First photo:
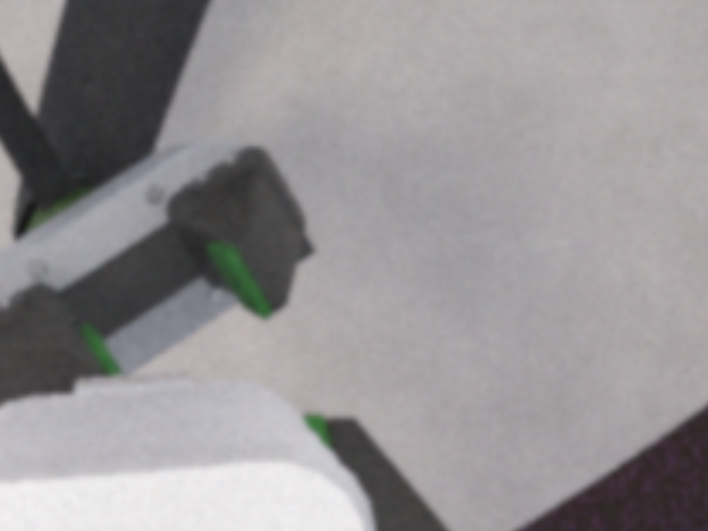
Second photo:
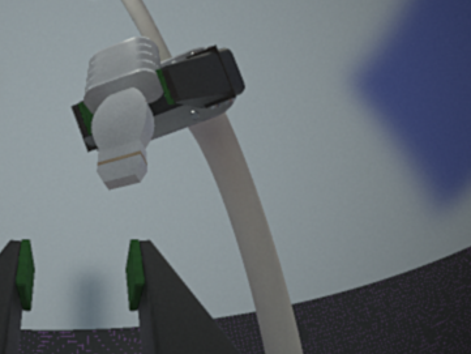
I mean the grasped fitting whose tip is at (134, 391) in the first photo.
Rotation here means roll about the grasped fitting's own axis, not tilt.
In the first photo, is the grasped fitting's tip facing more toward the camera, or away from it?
Away
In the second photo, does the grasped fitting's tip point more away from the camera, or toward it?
Toward
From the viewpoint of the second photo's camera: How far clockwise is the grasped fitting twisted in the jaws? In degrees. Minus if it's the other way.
5
